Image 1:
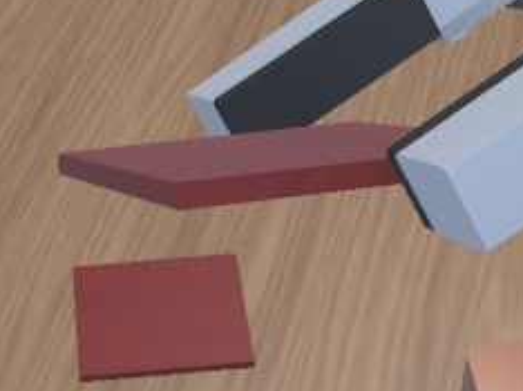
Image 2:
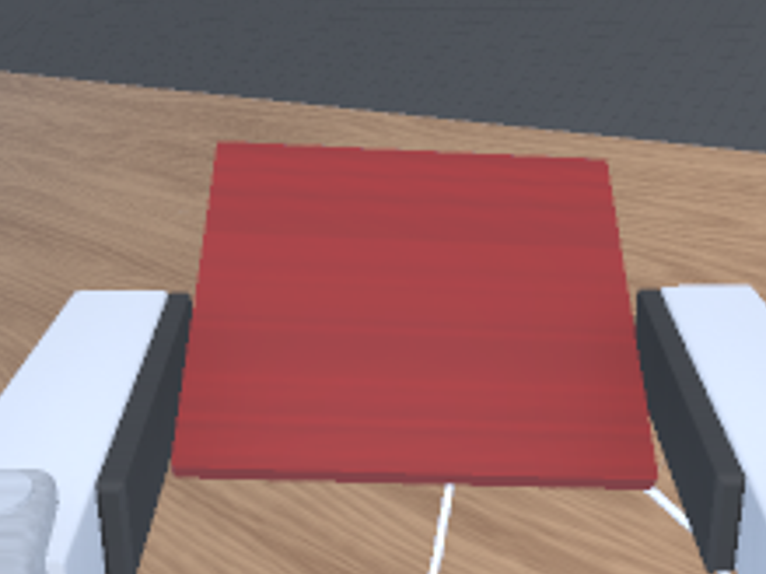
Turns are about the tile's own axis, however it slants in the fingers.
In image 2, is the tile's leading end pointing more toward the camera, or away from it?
away
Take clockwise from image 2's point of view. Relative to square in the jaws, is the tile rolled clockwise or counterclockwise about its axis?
clockwise
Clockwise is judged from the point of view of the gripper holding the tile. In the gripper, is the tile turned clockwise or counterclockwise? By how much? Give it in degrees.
clockwise, 4 degrees
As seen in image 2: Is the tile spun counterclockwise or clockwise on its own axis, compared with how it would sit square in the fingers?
clockwise
